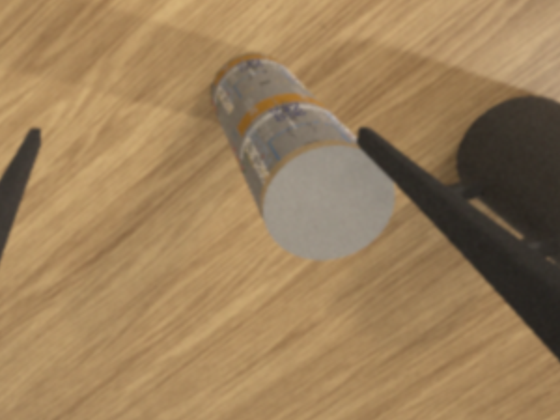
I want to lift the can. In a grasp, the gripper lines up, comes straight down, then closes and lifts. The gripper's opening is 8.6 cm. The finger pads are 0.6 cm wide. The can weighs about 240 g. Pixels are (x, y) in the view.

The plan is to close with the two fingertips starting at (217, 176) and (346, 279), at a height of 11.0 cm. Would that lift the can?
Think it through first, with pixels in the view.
Way in: clear.
The fingers overlap it by 2.4 cm from their tips.
They only catch its edge, so the first finger pushes it aside.
Answer: No.
